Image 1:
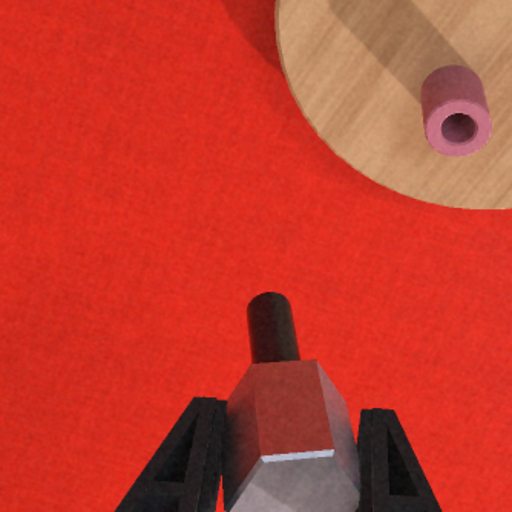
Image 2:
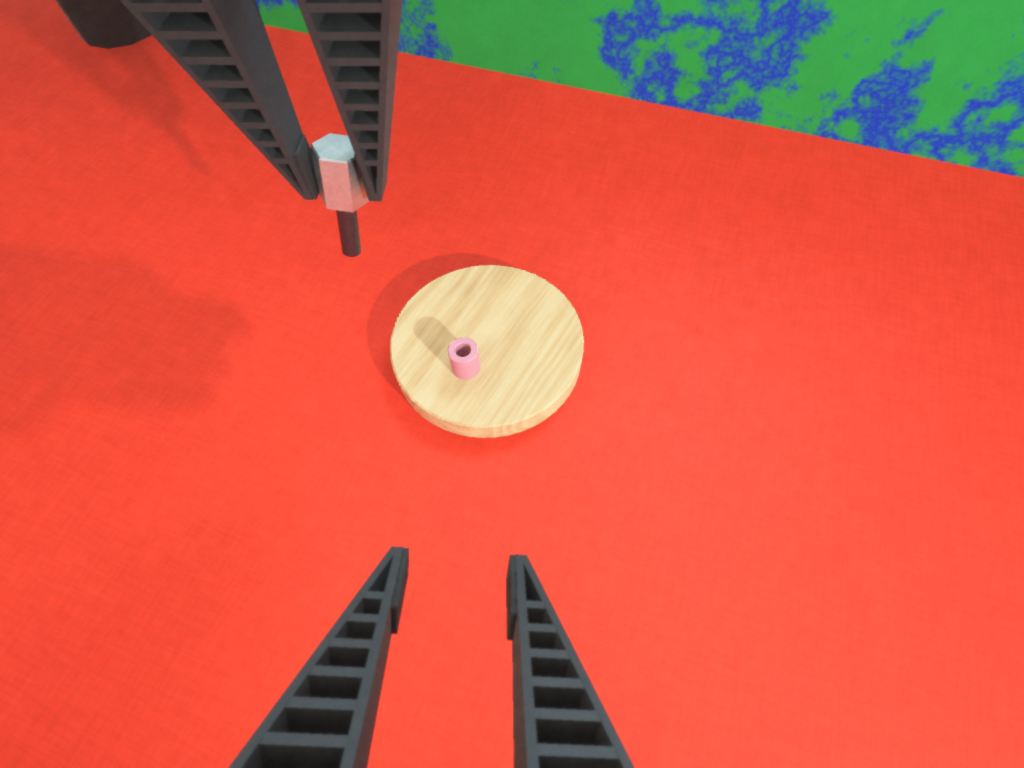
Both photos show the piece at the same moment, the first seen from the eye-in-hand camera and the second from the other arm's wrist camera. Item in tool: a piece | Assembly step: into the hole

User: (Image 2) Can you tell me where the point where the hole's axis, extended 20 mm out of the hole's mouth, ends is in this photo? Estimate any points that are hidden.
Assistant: x=458, y=325
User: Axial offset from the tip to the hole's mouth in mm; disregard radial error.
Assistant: 62.3 mm
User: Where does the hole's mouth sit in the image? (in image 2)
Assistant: x=462, y=349
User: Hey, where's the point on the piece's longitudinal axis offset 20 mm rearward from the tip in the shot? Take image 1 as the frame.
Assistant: x=280, y=388
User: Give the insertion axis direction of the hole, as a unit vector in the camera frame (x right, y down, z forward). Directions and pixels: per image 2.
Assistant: [0.03, 0.48, 0.88]
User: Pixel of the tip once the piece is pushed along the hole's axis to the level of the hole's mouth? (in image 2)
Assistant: x=388, y=343
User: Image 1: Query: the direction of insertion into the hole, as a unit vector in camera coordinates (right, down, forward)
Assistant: [-0.03, -0.48, 0.87]
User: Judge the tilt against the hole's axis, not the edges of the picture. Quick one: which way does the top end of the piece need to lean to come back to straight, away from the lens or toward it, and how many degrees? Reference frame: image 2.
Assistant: Toward the lens, 4°
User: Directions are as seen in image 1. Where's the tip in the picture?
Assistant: x=268, y=308
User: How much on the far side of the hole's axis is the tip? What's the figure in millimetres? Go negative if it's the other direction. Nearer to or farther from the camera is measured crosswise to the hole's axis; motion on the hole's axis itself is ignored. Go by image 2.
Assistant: 14.6
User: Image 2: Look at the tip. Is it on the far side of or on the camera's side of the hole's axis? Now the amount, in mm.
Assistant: 14.6 mm to the far side
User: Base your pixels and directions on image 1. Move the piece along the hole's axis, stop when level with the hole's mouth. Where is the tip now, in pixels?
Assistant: x=290, y=111
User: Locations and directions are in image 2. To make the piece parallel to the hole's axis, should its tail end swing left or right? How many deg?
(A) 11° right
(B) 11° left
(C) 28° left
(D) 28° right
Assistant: B
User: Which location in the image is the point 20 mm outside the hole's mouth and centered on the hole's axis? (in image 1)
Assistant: x=467, y=181
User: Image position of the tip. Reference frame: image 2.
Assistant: x=351, y=252
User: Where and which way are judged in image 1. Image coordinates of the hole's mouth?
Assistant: x=458, y=129
